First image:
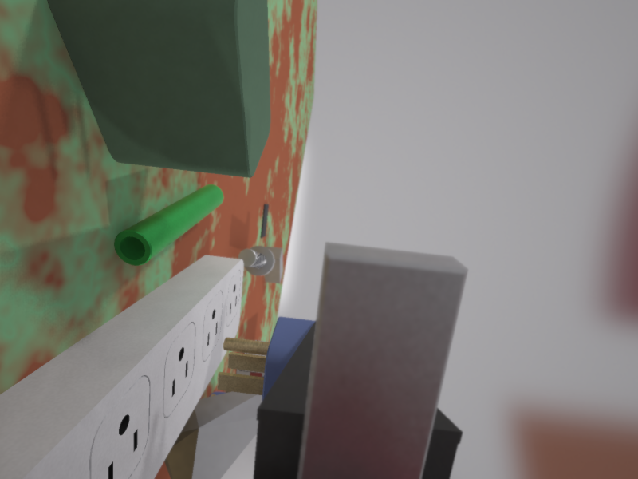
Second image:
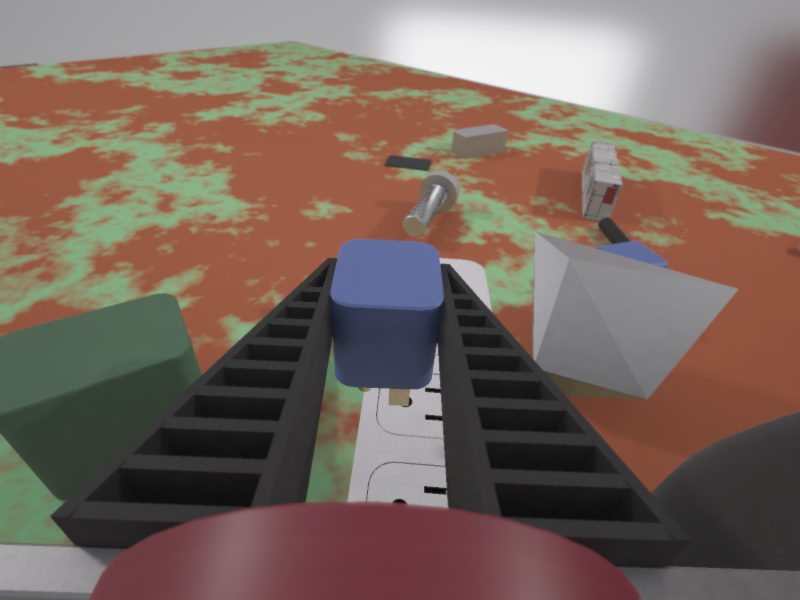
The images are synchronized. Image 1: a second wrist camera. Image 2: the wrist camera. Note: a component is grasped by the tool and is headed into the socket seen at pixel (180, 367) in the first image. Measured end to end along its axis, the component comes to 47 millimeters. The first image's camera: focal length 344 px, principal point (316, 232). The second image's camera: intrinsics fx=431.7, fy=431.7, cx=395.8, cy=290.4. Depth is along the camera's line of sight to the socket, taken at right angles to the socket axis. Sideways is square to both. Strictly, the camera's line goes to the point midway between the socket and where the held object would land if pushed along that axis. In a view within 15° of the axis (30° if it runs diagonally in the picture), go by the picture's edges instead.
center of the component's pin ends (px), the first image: (223, 357)
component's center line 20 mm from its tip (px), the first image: (276, 364)
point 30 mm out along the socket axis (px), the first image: (252, 376)
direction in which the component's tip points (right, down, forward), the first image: [-0.99, -0.12, 0.02]
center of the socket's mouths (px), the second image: (420, 402)
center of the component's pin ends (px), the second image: (382, 387)
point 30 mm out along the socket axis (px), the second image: (428, 345)
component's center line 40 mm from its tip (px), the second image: (387, 291)
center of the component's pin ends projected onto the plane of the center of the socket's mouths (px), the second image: (381, 426)
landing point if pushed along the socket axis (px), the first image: (169, 350)

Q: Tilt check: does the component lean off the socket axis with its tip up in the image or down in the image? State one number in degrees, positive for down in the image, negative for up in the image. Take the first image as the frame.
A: 0

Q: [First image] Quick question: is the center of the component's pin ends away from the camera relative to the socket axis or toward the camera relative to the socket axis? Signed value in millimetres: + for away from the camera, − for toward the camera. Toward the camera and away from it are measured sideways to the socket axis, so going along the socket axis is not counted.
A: -17.5

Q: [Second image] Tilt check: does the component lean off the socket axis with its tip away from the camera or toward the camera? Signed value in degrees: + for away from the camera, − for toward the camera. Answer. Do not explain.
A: 0
